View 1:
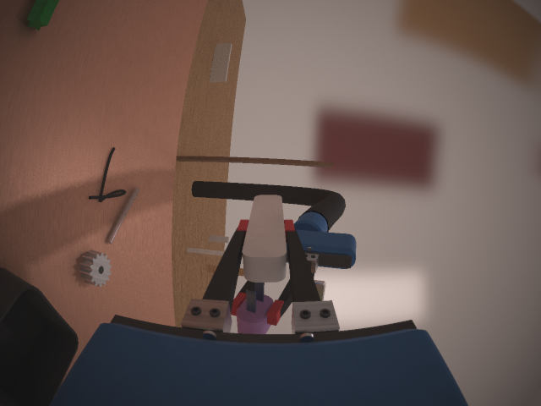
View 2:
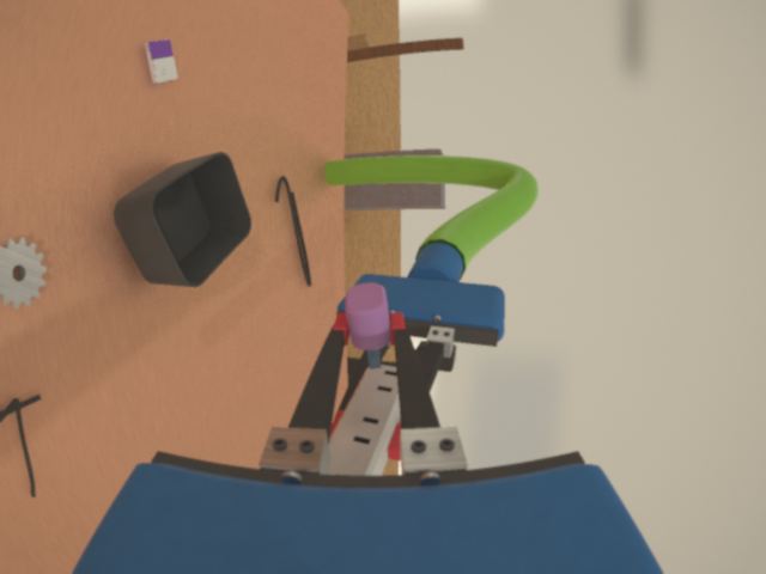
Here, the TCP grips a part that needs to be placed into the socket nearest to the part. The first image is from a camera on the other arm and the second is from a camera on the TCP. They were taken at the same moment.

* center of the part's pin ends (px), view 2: (374, 360)
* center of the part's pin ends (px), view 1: (255, 285)
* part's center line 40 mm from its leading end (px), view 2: (365, 299)
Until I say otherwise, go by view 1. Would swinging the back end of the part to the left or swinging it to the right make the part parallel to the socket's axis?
right
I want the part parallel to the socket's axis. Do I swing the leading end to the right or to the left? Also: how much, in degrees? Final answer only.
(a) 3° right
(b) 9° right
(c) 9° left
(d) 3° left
d
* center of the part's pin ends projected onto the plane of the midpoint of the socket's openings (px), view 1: (255, 276)
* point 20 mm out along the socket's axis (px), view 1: (270, 293)
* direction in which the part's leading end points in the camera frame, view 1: [0.05, -0.95, -0.31]
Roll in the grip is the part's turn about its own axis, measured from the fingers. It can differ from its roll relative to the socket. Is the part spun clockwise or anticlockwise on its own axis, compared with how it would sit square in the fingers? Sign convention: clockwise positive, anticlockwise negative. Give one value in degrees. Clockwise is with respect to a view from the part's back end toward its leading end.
-4
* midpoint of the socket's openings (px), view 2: (388, 380)
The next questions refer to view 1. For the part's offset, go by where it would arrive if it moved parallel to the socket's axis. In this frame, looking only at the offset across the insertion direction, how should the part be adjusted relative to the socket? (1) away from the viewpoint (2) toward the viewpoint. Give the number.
1
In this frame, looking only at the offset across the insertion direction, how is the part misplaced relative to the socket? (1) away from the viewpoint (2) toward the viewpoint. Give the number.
2
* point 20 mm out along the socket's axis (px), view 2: (386, 353)
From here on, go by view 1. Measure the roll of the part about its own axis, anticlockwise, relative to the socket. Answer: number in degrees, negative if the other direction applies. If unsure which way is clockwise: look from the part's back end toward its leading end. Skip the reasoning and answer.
23
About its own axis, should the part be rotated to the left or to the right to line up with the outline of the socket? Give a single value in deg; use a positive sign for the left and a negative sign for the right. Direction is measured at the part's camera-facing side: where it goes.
-23
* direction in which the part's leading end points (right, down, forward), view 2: [0.09, 0.90, 0.43]
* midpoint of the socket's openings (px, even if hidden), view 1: (269, 270)
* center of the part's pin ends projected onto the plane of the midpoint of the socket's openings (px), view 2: (376, 370)
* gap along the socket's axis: 7.6 mm
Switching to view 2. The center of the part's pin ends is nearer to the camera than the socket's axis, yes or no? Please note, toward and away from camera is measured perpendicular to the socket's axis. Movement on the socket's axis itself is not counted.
no
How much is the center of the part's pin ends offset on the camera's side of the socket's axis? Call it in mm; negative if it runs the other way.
-9.2
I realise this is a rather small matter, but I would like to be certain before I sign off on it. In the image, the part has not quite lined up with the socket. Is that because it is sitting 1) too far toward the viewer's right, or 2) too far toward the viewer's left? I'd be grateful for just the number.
2
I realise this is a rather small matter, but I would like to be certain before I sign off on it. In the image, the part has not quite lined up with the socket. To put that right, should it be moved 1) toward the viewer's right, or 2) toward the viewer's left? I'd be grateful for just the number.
1
